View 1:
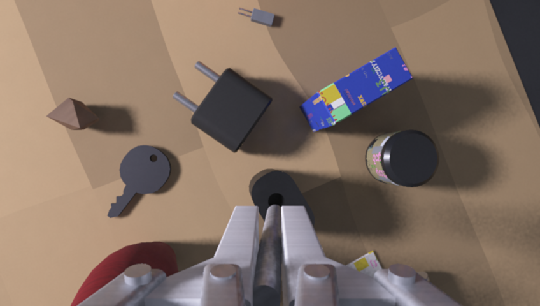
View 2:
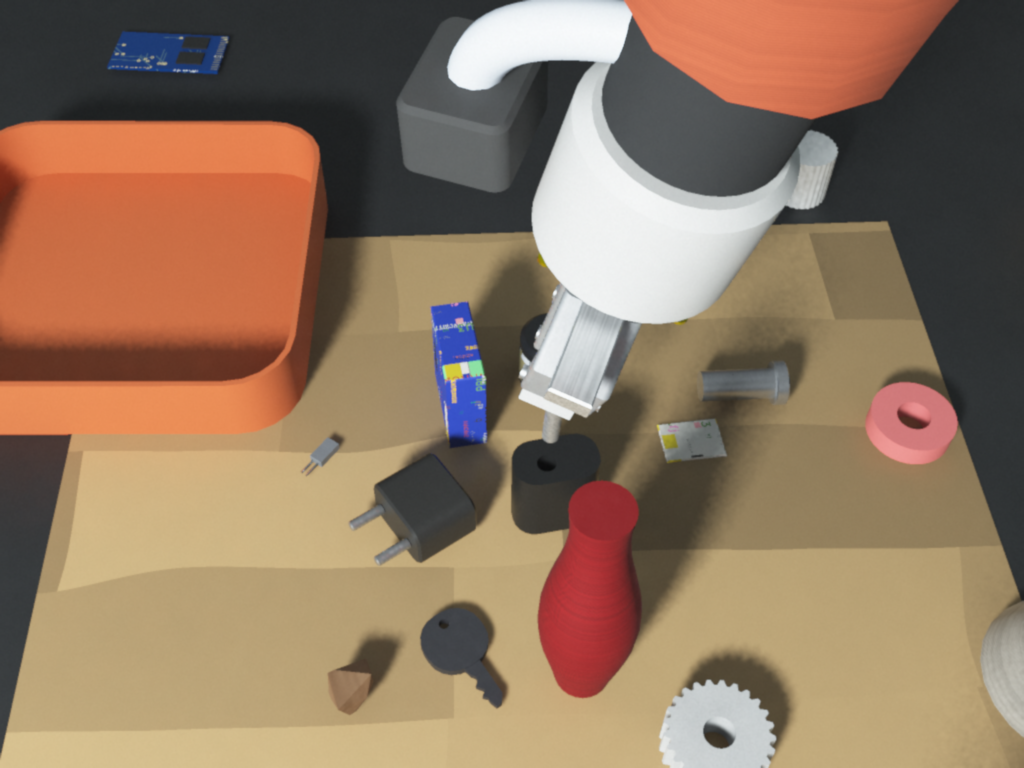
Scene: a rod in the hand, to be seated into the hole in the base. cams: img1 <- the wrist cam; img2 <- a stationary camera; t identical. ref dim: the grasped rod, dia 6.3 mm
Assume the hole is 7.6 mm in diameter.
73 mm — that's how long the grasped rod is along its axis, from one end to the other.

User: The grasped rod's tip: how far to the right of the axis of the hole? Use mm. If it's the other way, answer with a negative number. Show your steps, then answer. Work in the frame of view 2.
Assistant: Tip at (550, 435), hole at (546, 463)
Gap along the axis ≈ 23.2 mm
Pushed straight in, it lands at (548, 470)
Its miss has a component of 2.0 px to the right
Scale that way ≈ 2.62 px/mm
Offset = 2.0 / 2.62 = 0.8 mm
Answer: 0.8
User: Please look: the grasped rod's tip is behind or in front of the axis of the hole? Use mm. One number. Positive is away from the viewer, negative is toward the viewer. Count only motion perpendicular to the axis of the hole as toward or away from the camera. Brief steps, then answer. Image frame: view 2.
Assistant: Tip at (550, 435), hole at (546, 463)
Gap along the axis ≈ 23.2 mm
Pushed straight in, it lands at (548, 470)
Its miss has a component of 7.2 px toward the viewer
Scale that way ≈ 2.18 px/mm
Offset = 7.2 / 2.18 = 3.3 mm
Answer: -3.3
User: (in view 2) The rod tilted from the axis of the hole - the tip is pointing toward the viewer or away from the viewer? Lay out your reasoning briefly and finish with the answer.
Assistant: Tip at (550, 435)
10 mm back along its center line: (552, 422)
If it were straight, that would be at (551, 419)
The difference has a component of 3.3 px toward the viewer
At about 2.26 px/mm, that's 3.3 / 2.26 = 1.5 mm
Its back end leans asin(1.5 / 10) = 9° that way, so its tip points away from the viewer
Answer: away
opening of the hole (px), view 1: (276, 201)
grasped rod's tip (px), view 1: (275, 212)
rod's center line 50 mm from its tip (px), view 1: (269, 258)
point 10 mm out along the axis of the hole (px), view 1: (278, 204)
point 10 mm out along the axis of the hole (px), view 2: (547, 448)
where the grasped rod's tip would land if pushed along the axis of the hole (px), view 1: (269, 205)
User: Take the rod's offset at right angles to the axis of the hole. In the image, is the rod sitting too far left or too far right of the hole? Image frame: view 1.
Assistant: Left
